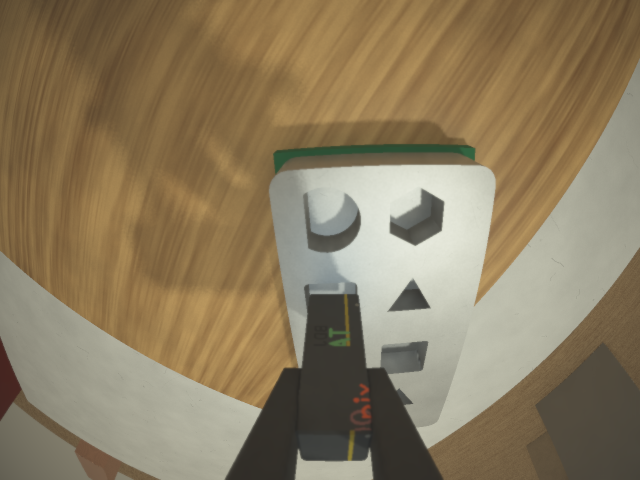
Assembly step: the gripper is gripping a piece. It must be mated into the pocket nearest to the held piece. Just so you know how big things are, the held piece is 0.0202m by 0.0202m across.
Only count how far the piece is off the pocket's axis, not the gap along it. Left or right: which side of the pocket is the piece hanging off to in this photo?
right
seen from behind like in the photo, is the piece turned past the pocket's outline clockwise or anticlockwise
clockwise
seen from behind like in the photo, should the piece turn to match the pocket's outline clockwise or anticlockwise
anticlockwise
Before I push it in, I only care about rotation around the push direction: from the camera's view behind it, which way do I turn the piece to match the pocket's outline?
Counterclockwise
